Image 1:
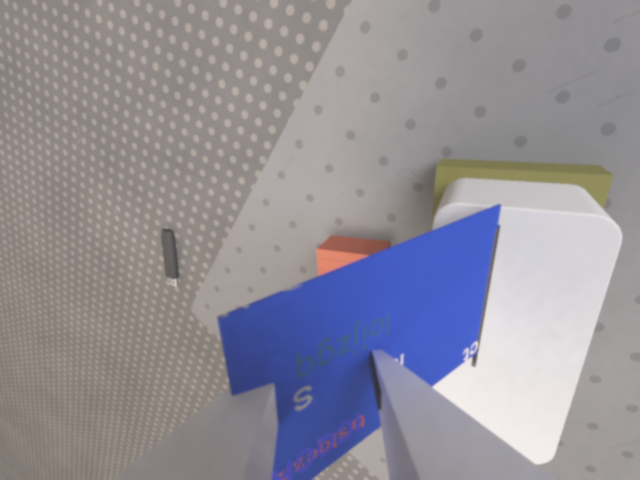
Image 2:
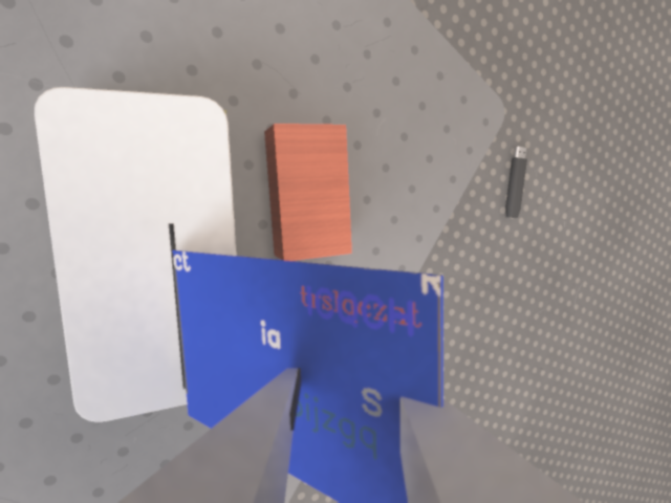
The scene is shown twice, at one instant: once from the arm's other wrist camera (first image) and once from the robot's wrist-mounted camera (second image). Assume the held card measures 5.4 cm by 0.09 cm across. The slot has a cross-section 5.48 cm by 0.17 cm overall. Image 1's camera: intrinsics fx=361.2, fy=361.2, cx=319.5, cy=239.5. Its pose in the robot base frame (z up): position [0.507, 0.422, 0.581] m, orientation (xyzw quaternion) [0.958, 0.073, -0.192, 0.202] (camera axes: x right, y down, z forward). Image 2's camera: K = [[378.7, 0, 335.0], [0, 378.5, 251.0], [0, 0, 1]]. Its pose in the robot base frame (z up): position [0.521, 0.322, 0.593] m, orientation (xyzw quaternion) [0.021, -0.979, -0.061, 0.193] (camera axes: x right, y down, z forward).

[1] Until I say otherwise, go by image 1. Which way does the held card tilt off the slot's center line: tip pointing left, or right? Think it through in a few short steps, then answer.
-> Tip at (487, 284)
50 mm back along its center line: (374, 353)
If it were straight, that would be at (485, 399)
The difference has a component of 116.1 px left
At about 4.67 px/mm, that's 116.1 / 4.67 = 24.9 mm
Its rear end leans asin(24.9 / 50) = 30° that way, so its tip points right
Answer: Right
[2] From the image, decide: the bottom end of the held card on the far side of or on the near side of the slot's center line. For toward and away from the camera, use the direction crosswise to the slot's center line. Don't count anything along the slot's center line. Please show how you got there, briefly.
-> Image 1: tip at (487, 284), slot at (484, 301)
Image 2: tip at (181, 334), slot at (178, 308)
Let g be the gap along the axis, d the offset away from image 1's camera, and s the offset to the right in image 1
s ≈ 0.7 mm
In image 1 it looks -5.5 mm out along the axis: 0.5 g + 0.87 d = -5.5
In image 2 it looks 8.2 mm out along the axis: 0.26 g - 0.94 d + 0.2 s = 8.2
Solving: g = 2.6 mm, d = -7.8 mm
Answer: Near side
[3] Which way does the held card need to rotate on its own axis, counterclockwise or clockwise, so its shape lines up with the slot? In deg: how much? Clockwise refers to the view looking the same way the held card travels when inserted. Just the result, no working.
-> 0°
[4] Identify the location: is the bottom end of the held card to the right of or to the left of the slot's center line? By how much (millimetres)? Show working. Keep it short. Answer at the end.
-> Tip at (487, 284), slot at (484, 301)
Gap along the axis ≈ 2.6 mm
Pushed straight in, it lands at (487, 281)
Its miss has a component of 2.3 px right
Scale that way ≈ 3.35 px/mm
Offset = 2.3 / 3.35 = 0.7 mm
Answer: Right, 0.7 mm
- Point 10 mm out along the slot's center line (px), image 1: (484, 318)
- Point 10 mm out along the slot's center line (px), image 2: (178, 317)
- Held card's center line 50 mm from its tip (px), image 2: (295, 374)
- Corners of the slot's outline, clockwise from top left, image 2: (168, 225), (174, 225), (188, 386), (182, 387)
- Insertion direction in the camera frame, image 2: [-0.38, -0.13, 0.92]
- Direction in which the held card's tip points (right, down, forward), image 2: [-0.79, -0.05, 0.61]
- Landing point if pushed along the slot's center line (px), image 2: (181, 332)
